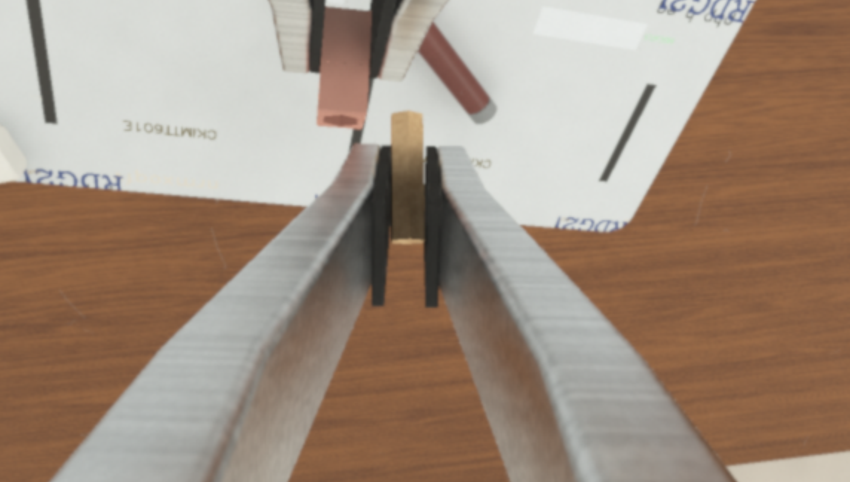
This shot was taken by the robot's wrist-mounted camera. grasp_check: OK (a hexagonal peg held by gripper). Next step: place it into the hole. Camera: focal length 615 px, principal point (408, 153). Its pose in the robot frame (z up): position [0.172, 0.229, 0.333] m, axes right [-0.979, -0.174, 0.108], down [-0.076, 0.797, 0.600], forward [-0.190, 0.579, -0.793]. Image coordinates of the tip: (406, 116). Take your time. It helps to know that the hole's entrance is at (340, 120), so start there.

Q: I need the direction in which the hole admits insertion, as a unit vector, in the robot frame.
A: [0.00, -0.63, -0.78]
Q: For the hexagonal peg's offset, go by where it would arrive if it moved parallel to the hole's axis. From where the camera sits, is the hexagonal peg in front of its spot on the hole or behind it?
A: in front
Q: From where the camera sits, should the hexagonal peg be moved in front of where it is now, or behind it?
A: behind
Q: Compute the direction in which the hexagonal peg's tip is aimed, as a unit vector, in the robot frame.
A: [0.03, -0.61, -0.79]
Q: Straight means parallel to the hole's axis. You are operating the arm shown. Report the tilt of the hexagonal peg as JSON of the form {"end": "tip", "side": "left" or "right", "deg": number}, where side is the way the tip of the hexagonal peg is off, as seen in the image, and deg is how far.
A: {"end": "tip", "side": "left", "deg": 2}
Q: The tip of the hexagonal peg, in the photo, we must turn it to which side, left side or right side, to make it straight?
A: right
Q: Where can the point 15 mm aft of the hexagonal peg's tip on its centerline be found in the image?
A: (407, 186)
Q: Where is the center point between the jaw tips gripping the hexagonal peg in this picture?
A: (407, 189)
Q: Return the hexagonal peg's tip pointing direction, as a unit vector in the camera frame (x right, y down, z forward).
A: [-0.01, -0.96, 0.27]
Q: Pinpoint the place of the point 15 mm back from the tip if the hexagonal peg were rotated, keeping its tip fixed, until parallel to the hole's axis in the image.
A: (404, 186)
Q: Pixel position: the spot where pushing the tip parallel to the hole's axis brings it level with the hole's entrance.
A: (406, 114)
